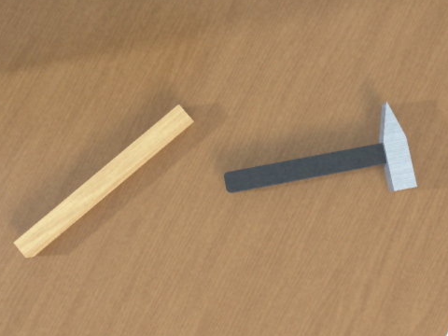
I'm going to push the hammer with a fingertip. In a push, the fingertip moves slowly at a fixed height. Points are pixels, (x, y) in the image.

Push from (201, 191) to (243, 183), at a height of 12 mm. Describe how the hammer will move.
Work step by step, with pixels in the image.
In the image, it goes mostly right.
The center of mass is at (385, 155).
The push's line passes through the center of mass.
Pushing right, through the center of mass, slides it with almost no turn.
Answer: It slides along with almost no turn.
